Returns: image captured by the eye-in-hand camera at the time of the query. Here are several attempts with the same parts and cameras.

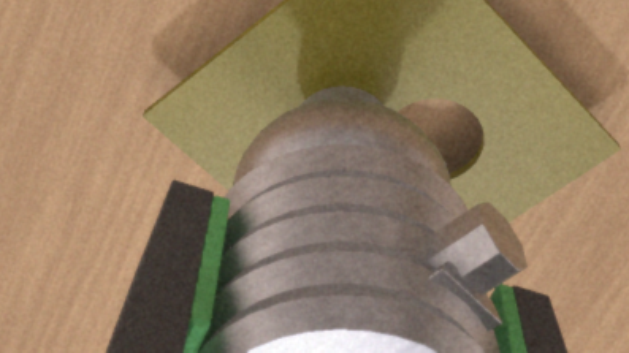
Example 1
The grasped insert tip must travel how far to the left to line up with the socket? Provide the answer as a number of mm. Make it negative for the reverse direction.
-14

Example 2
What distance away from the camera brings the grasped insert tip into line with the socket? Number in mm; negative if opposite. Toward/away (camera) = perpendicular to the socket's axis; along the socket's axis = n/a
7

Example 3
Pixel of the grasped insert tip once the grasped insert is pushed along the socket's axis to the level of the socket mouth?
(341, 113)

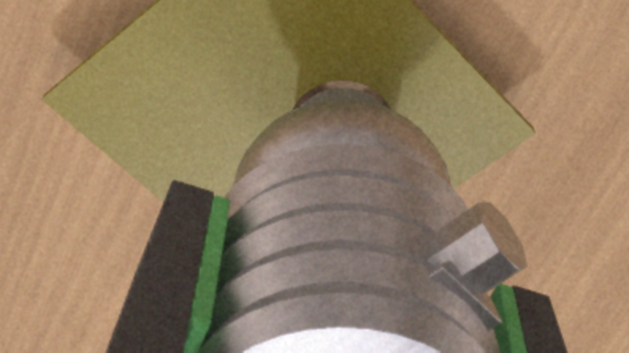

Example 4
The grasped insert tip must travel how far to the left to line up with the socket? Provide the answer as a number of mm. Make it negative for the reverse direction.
0

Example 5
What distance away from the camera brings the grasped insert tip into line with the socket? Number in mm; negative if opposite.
0

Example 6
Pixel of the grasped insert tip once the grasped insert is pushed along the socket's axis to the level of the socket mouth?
(342, 123)

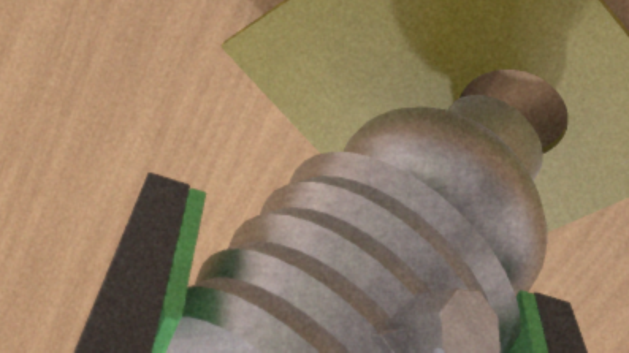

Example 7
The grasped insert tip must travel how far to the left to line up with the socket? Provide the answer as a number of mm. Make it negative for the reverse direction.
-2

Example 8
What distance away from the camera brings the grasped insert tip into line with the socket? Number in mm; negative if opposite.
-2

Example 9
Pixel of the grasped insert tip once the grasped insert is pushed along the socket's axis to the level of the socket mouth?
(498, 120)

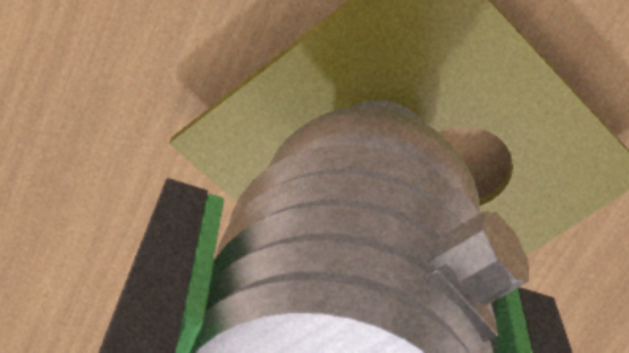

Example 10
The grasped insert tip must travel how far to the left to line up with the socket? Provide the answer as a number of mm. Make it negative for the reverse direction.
-12

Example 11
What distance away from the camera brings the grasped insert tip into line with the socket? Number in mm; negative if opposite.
8

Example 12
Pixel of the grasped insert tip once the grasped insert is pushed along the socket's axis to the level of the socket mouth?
(381, 136)

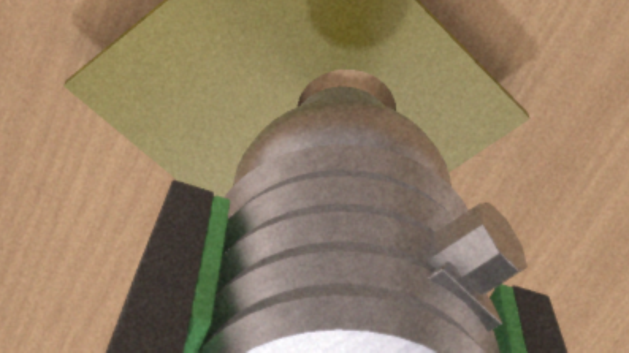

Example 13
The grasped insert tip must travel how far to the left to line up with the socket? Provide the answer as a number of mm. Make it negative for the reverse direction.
-1

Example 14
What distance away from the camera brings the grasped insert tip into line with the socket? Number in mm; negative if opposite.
4

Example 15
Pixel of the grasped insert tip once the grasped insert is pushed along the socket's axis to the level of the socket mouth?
(342, 91)

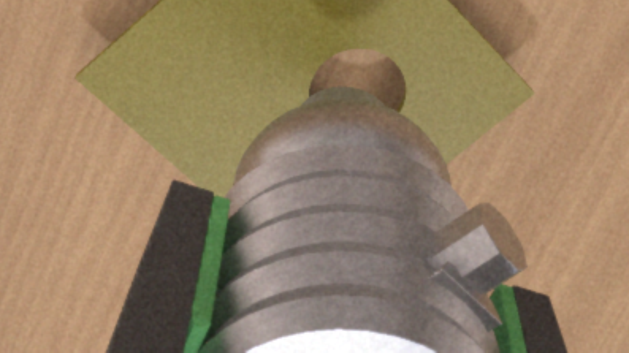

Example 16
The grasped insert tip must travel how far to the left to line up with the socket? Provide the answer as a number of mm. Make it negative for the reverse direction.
-3

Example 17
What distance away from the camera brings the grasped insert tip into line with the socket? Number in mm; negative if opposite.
2

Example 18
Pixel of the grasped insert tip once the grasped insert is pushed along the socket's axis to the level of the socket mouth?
(336, 88)

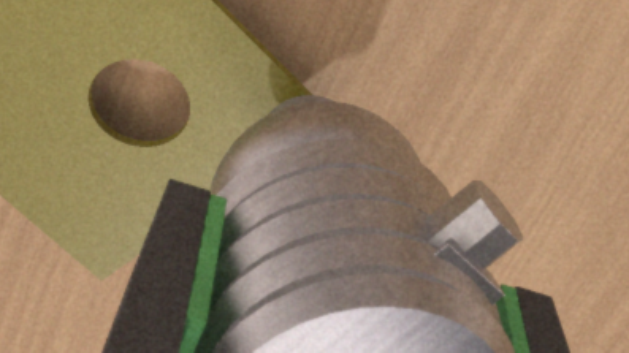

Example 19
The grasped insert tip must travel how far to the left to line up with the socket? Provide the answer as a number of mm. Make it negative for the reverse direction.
27

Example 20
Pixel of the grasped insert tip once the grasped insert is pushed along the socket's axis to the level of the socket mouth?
(308, 124)
